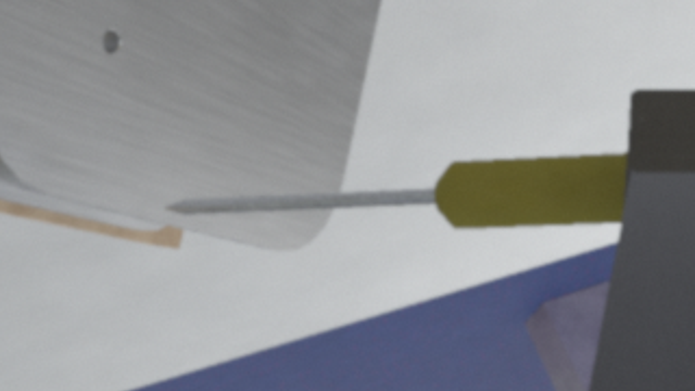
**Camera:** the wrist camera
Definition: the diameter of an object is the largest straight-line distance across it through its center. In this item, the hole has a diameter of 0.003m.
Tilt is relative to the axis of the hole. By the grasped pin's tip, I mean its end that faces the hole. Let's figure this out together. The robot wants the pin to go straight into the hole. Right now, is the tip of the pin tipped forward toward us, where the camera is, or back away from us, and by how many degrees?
Forward toward us, 2 degrees.

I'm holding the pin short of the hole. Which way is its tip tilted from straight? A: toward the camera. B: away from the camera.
A

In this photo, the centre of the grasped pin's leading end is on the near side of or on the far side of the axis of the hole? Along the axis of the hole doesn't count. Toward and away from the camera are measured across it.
far side

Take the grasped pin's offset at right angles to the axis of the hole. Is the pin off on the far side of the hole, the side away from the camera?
Yes
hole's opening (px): (112, 41)
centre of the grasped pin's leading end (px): (164, 208)
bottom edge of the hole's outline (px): (110, 53)
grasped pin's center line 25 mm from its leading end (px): (339, 200)
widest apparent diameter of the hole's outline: 23 px
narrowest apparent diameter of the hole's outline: 17 px
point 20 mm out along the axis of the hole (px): (248, 56)
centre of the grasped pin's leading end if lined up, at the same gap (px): (161, 47)
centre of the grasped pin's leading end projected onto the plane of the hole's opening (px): (116, 201)
